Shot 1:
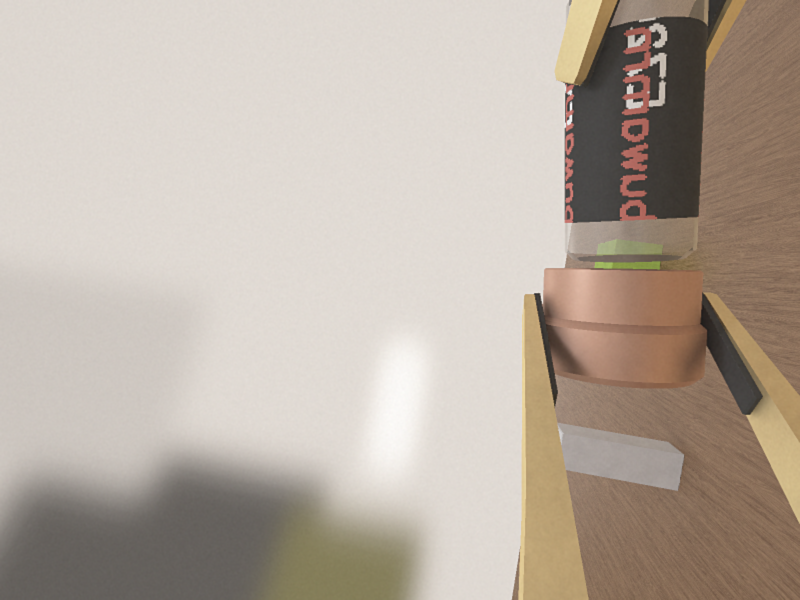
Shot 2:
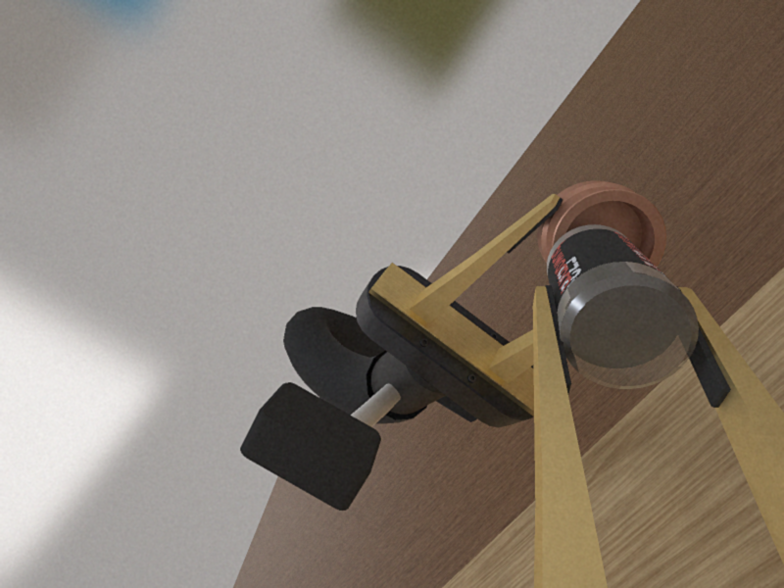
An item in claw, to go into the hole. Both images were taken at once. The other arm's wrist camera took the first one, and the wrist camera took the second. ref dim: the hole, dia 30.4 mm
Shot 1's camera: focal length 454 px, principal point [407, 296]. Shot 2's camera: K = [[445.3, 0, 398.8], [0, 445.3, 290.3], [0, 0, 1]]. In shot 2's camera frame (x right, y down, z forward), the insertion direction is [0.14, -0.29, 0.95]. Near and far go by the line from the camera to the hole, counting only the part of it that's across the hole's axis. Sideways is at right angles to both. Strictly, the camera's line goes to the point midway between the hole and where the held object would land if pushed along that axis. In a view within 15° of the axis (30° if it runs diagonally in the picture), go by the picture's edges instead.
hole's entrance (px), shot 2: [608, 244]

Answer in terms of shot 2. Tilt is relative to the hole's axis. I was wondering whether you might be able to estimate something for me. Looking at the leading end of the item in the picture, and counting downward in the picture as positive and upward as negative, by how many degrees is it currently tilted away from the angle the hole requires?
-3°
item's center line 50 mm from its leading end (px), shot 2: [618, 318]
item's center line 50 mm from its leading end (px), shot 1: [632, 41]
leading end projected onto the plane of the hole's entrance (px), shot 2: [587, 262]

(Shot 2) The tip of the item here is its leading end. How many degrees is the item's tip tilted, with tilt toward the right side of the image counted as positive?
6°

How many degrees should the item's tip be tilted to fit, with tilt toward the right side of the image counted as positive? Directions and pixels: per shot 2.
-6°
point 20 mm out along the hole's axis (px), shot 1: [622, 193]
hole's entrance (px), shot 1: [618, 269]
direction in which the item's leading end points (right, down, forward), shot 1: [0.05, 0.99, 0.15]

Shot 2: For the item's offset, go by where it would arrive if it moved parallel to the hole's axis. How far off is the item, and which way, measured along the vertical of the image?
6.8 mm toward the bottom

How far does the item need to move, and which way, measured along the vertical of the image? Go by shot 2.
6.8 mm toward the top
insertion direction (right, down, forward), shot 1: [-0.02, 1.00, 0.06]
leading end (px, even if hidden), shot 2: [589, 264]
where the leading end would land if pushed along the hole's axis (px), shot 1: [626, 269]
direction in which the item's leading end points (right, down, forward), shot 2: [0.25, -0.33, 0.91]
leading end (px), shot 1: [626, 258]

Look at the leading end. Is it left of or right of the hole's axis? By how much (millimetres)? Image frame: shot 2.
left, 6.2 mm

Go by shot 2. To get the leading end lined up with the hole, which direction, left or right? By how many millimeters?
right, 6.2 mm
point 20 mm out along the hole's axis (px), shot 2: [627, 256]

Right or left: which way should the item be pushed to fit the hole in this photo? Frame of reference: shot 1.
It should be pushed to the left.

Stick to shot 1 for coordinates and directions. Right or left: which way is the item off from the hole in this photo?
It's off to the right.
